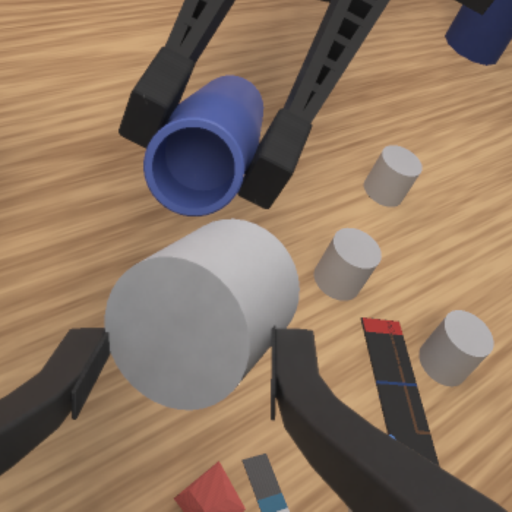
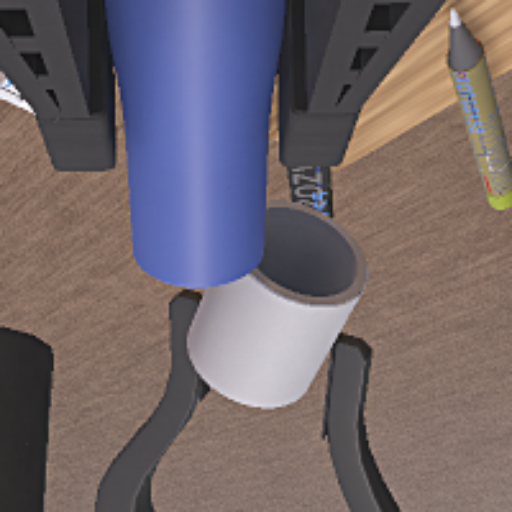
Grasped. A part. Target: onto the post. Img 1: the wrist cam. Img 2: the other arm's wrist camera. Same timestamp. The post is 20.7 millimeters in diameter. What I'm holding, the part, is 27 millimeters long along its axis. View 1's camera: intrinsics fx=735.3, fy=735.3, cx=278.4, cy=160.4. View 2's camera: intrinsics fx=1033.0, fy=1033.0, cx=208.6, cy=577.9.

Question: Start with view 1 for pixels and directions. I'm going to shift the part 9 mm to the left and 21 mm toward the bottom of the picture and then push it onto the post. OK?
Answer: No. That move goes the wrong way. Tilt the part's tail end 19° to the right, pivoting on its leading end. Move the part 9 mm to the left and 21 mm toward the top of the picture. Then guide it straight on.
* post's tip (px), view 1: [193, 168]
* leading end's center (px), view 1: [236, 283]
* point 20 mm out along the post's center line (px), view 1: [181, 187]
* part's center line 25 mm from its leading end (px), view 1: [180, 329]
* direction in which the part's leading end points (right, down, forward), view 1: [0.32, -0.15, 0.94]
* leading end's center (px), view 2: [300, 251]
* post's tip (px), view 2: [198, 250]
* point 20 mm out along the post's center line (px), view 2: [200, 352]
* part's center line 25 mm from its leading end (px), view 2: [254, 348]
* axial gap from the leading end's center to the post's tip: 10 mm
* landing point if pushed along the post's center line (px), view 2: [304, 199]
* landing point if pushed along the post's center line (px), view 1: [239, 267]
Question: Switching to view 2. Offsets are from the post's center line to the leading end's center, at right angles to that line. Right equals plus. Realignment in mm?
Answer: -17 mm
